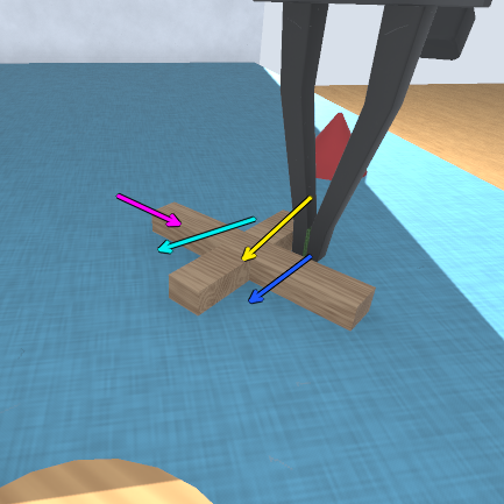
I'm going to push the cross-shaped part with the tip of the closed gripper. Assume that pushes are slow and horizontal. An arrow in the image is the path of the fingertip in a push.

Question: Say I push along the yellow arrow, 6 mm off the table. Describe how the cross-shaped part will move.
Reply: It slides along with almost no turn.
